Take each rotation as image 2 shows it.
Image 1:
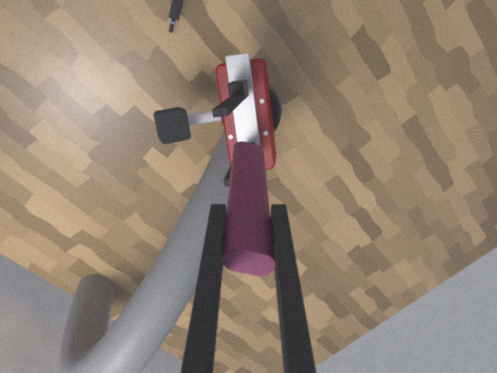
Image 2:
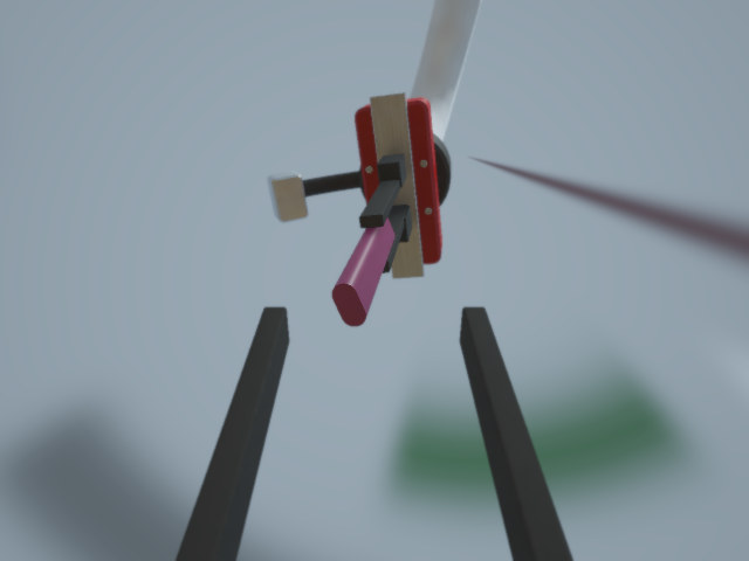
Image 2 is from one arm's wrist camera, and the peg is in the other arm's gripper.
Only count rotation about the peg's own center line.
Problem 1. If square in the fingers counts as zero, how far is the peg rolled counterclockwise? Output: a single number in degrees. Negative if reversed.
15
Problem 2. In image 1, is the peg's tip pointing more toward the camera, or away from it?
away
